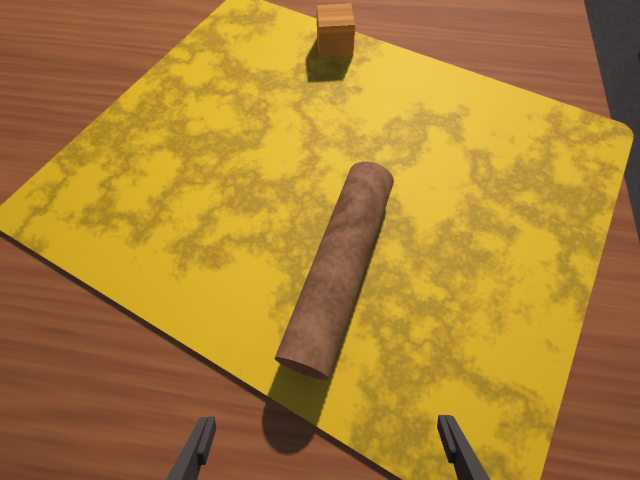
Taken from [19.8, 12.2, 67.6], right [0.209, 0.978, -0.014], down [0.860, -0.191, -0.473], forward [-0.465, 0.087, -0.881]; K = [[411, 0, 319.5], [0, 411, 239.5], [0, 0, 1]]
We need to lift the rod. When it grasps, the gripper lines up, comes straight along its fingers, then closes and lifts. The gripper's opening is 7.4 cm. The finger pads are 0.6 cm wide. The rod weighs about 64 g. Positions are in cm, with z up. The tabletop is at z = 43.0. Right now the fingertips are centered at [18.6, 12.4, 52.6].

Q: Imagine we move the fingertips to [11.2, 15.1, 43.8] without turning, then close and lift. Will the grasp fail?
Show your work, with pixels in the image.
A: Open fingertips: [282, 294] and [403, 293]
Their height above the table: 0.8 cm
Way in: clear.
The fingers overlap it by 4.0 cm from their tips.
Width at the pads: 3.5 cm
Once gripped, the pads press on it about 10° from head-on.
Weight: about 64 g
Center of mass: [340, 261]
The pads can hold that.
Answer: No.
